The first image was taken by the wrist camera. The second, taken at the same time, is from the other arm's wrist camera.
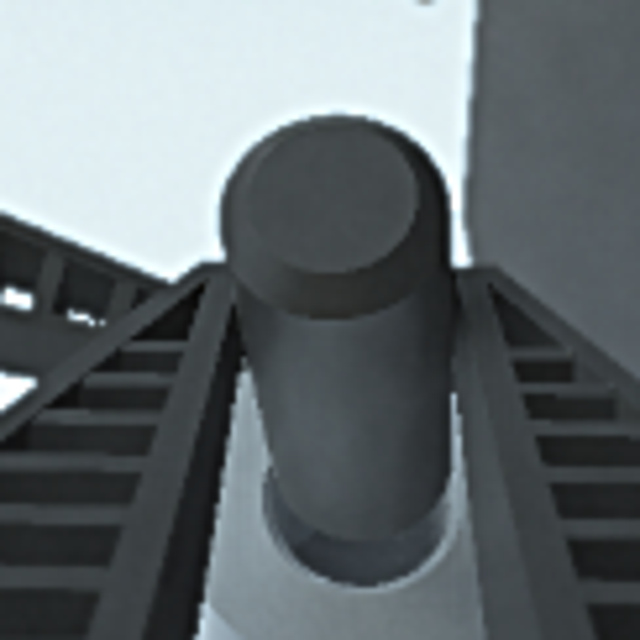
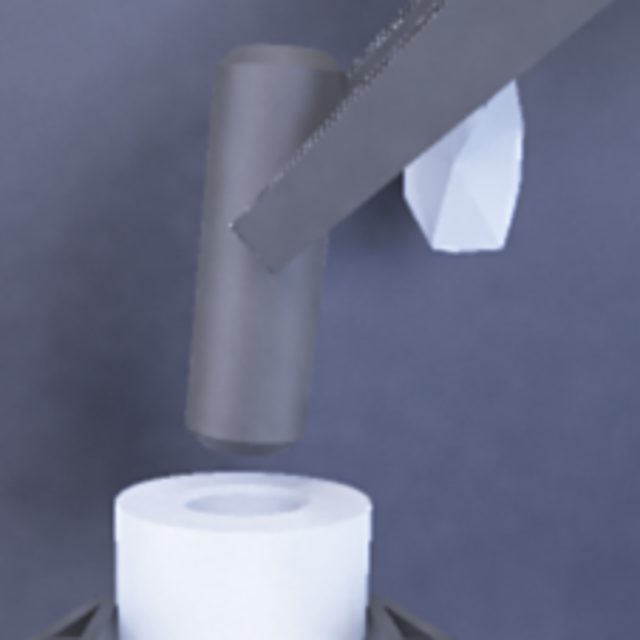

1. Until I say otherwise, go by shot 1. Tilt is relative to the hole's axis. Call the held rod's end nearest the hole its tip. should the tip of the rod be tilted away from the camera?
no

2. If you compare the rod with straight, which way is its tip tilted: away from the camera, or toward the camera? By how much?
Away from the camera, 4.6 degrees

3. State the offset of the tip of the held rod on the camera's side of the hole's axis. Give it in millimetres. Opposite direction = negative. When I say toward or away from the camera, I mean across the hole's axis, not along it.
0.0

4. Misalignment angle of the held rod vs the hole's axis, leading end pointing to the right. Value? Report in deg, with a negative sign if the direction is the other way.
3.6

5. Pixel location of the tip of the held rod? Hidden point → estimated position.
(363, 463)

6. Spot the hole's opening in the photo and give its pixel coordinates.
(361, 498)

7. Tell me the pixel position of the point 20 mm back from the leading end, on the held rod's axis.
(350, 353)

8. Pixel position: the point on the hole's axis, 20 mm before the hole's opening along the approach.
(368, 378)

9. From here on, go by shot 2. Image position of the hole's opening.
(242, 499)

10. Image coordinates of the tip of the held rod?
(243, 445)

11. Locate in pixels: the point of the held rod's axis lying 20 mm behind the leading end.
(261, 267)

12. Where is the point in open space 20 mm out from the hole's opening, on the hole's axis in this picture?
(244, 325)

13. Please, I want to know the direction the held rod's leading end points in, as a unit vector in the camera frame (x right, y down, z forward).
[-0.08, 0.95, 0.31]

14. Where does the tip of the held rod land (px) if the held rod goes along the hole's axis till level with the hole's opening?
(242, 499)

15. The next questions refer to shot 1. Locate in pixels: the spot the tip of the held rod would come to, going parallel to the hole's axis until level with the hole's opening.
(361, 498)
